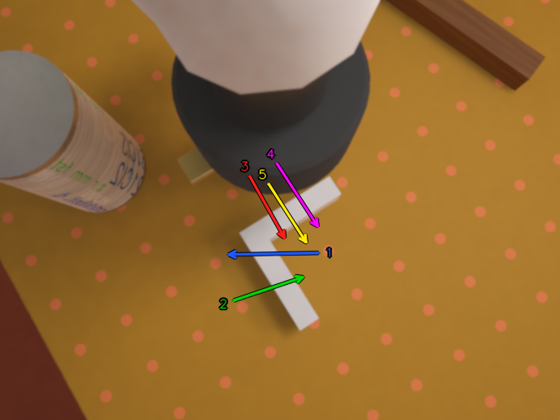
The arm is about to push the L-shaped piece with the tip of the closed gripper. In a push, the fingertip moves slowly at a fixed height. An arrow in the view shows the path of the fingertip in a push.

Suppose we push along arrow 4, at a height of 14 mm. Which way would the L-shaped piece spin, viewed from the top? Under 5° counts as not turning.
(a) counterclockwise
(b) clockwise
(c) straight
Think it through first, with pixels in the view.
The push goes from [276, 163] to [317, 226].
In the view, it goes mostly down.
The center of mass is at [287, 246].
The push's line passes right of the center of mass.
Pushing down, right of the center of mass, turns it clockwise.
Answer: b
